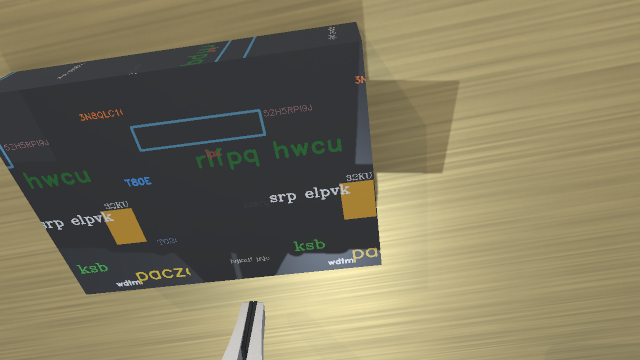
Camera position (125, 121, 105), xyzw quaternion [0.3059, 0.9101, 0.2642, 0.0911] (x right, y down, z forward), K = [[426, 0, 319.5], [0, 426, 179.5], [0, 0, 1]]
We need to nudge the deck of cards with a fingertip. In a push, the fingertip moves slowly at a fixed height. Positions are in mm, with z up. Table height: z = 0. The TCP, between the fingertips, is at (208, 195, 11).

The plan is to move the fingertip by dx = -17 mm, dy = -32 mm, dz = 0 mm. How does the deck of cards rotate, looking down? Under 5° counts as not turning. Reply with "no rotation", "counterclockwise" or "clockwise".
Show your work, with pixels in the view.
The push goes from (254, 307) to (224, 221).
In the view, it goes mostly up.
The center of mass is at (206, 173). Projected to the push's height, it's at (204, 177).
The push's line passes through the center of mass.
Pushing up, through the center of mass, slides it with almost no turn.
Answer: no rotation

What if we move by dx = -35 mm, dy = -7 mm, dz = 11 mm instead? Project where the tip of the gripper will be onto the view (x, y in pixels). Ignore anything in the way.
(329, 272)
